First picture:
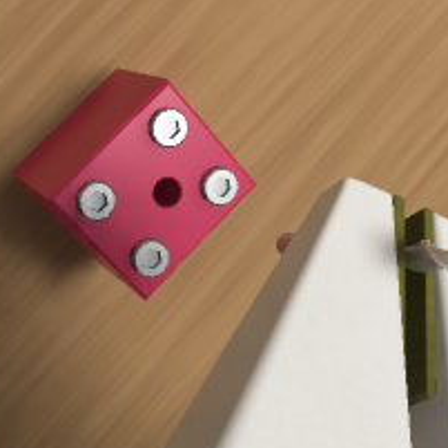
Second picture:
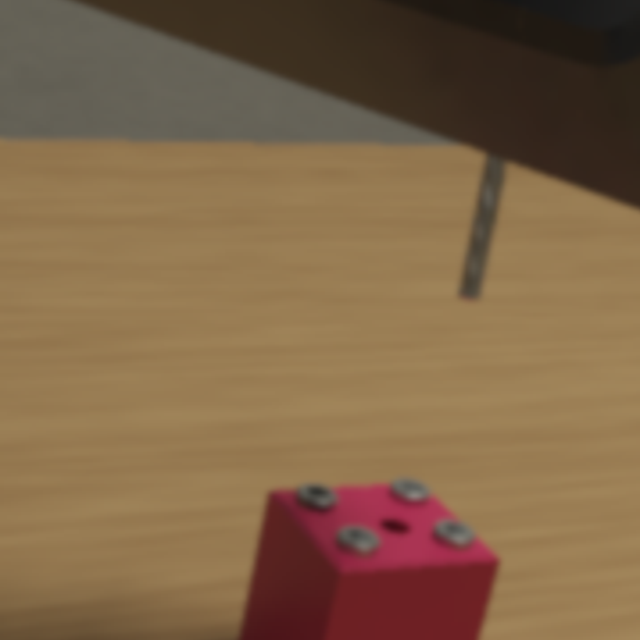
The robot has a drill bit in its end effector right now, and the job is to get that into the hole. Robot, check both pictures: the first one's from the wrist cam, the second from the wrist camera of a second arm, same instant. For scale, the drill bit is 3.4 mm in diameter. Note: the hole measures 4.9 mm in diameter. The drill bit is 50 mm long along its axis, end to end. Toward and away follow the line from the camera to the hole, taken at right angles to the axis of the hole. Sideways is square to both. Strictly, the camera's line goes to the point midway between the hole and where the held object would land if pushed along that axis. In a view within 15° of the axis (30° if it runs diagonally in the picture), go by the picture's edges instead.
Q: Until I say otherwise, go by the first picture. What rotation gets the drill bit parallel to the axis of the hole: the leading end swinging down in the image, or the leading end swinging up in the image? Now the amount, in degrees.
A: Up, 8°

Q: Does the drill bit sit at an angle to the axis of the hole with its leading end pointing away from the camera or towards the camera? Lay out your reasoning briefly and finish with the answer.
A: Leading end at (287, 245)
30 mm back along its center line: (395, 253)
If it were straight, that would be at (409, 301)
The difference has a component of 30.0 px towards the camera
At about 7.42 px/mm, that's 30.0 / 7.42 = 4.0 mm
Its tail end leans asin(4.0 / 30) = 8° that way, so its leading end points away from the camera
Answer: Away

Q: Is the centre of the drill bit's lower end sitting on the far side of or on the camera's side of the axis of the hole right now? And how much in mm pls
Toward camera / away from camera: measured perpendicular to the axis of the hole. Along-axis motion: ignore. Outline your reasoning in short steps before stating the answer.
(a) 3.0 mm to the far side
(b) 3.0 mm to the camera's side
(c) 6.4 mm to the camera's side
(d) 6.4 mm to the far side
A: The first picture: leading end at (287, 245), hole at (167, 192)
The second picture: leading end at (468, 299), hole at (394, 525)
Let g be the gap along the axis, d the offset away from the first picture's camera, and s the offset downward in the first picture
s ≈ -0.7 mm
In the first picture it looks 17.4 mm out along the axis: 0.38 g + 0.92 d + 0.01 s = 17.4
In the second picture it looks 34.2 mm out along the axis: 0.9 g - 0.25 d - 0.37 s = 34.2
Solving: g = 38.5 mm, d = 3.0 mm
Answer: a
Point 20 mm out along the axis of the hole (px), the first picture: (213, 215)
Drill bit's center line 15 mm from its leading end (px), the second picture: (489, 196)
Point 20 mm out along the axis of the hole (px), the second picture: (422, 408)
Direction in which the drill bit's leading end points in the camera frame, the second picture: [-0.15, 0.96, 0.24]
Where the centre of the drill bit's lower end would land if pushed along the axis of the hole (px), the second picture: (412, 532)
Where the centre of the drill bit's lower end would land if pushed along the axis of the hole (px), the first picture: (183, 195)

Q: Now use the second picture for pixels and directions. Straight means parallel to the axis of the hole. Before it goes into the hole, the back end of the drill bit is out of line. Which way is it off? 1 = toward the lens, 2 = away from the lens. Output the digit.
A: 2

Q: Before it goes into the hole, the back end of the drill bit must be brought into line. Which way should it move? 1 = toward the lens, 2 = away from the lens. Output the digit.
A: 1

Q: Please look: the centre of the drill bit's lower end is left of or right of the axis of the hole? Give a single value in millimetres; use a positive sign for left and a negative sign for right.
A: -2.8

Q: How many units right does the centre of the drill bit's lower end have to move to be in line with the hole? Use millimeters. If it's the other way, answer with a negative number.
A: -2.8
